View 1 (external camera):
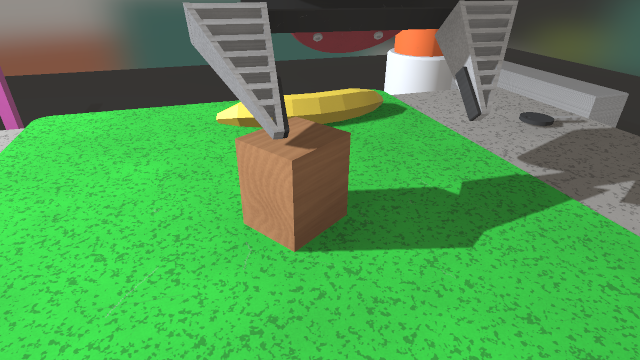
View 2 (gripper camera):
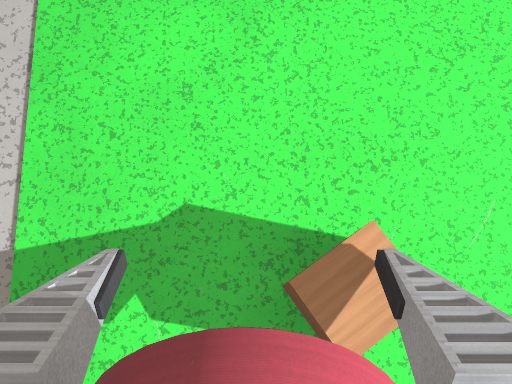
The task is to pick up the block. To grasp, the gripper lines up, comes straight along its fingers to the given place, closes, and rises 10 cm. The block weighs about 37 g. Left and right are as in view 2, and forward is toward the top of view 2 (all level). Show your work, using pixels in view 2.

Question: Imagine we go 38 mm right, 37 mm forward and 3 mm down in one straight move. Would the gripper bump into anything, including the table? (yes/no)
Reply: Path of the gripper's tip: (250, 256) to (351, 160)
Height above the table: 50 mm to 47 mm
Nothing is in the way.
Answer: no
